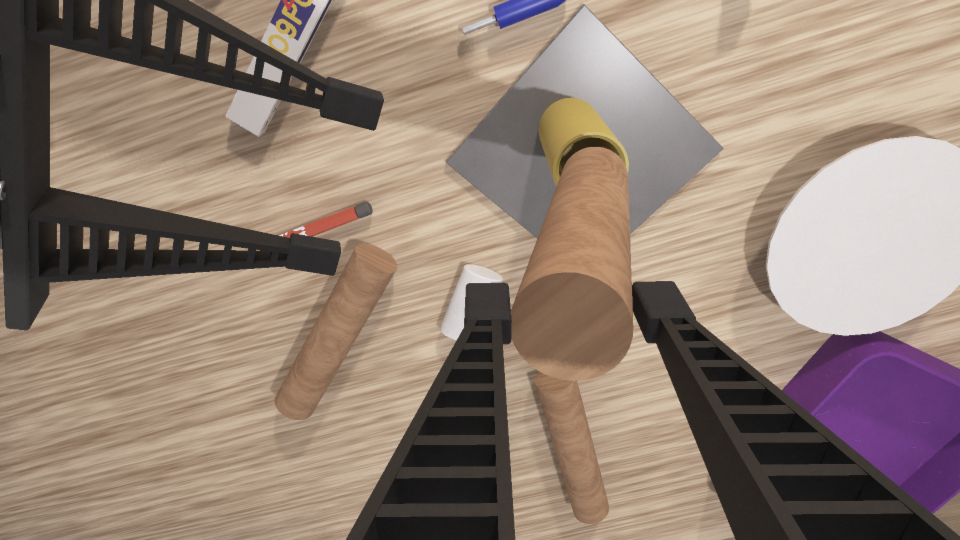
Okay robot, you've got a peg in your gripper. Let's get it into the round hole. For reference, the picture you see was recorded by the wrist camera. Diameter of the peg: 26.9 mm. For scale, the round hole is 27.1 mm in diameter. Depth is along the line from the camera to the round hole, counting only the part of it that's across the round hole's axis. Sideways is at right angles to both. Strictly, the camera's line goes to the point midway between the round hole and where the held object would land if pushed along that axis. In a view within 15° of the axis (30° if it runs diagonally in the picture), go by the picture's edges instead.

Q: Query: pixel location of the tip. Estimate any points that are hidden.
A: [594, 179]

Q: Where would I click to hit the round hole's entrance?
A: [590, 169]

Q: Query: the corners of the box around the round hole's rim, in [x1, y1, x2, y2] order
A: [559, 138, 622, 198]

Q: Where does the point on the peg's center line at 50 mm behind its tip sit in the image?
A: [587, 218]

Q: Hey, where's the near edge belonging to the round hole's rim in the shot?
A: [576, 142]

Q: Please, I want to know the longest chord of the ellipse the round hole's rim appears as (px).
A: 64 px

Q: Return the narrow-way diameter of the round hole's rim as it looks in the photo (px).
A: 58 px

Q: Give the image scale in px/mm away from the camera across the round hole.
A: 2.2

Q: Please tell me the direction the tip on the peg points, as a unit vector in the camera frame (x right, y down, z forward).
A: [0.22, -0.40, 0.89]

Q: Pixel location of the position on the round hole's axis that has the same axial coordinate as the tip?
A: [596, 180]

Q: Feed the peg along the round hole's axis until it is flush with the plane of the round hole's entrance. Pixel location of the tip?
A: [588, 168]

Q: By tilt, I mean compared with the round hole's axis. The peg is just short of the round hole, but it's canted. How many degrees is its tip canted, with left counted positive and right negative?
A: -9°

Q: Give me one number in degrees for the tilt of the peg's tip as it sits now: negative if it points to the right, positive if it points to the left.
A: -9°

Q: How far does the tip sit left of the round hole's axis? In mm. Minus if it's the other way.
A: 0.6

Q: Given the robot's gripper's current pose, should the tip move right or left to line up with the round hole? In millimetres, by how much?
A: right, 0.6 mm

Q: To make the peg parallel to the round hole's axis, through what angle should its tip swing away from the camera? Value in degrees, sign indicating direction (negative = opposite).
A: -9

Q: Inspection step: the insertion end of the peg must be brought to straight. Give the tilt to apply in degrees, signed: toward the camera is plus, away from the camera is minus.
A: 9°
